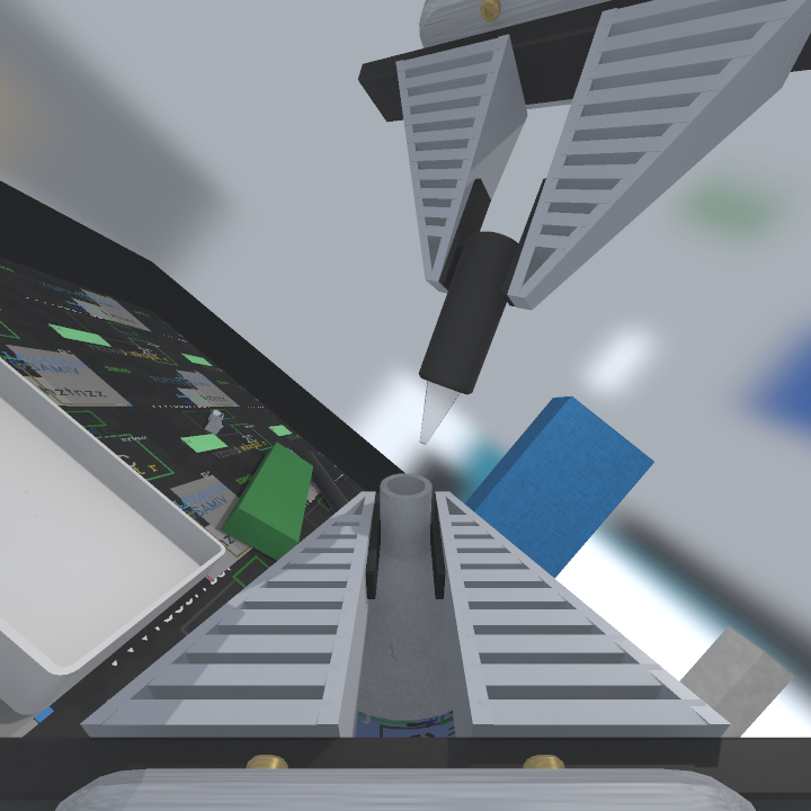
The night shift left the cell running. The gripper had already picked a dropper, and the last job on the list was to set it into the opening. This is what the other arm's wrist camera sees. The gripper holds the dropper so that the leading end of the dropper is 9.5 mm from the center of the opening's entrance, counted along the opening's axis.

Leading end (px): (422, 443)
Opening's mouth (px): (406, 485)
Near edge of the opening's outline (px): (405, 495)
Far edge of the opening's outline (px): (406, 476)
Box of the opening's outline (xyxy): [386, 476, 425, 495]
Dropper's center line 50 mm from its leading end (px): (482, 281)
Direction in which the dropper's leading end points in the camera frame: [-0.33, 0.93, 0.12]
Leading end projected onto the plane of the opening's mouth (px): (422, 472)

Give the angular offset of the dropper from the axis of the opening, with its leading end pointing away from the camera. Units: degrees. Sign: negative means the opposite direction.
-8

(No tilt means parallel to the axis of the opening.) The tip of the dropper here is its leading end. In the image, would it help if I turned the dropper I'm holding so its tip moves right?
Yes

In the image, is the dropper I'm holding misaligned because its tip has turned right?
No

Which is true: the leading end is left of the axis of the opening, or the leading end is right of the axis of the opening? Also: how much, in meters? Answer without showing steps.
Right, 0.0047 m

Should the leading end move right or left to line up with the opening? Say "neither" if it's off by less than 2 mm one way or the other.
Left

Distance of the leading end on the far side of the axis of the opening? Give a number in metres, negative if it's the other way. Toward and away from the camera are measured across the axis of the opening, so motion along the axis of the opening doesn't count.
0.0085

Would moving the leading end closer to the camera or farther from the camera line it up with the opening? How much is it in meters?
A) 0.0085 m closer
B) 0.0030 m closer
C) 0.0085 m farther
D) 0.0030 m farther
A
